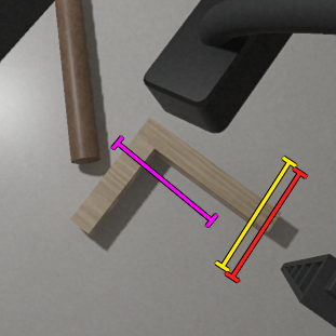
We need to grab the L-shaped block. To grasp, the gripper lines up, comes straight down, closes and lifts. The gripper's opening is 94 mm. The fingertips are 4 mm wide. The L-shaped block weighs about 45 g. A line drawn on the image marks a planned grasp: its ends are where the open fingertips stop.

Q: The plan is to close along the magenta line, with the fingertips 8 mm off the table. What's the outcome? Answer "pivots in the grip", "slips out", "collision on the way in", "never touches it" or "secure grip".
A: secure grip
